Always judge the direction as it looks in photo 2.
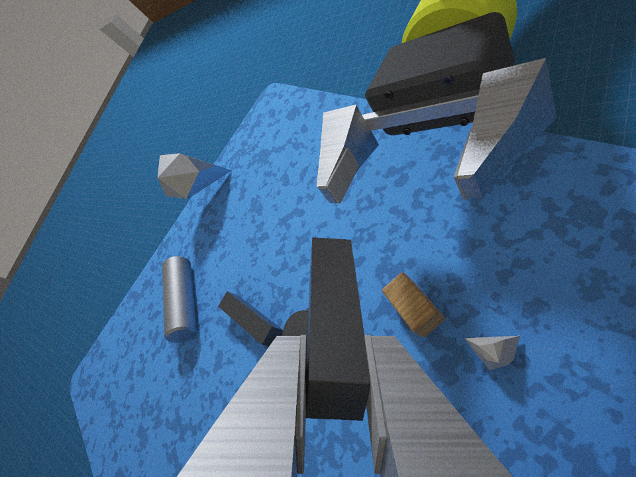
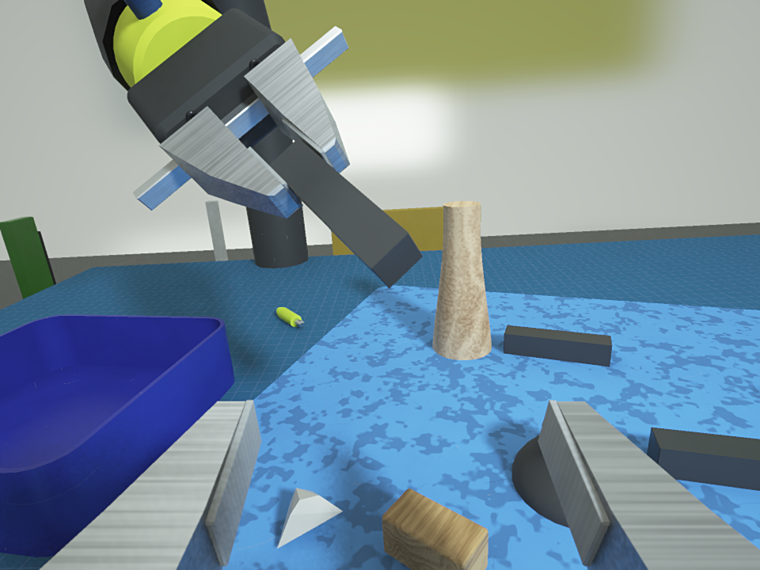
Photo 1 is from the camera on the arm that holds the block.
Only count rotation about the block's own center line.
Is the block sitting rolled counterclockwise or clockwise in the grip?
counterclockwise
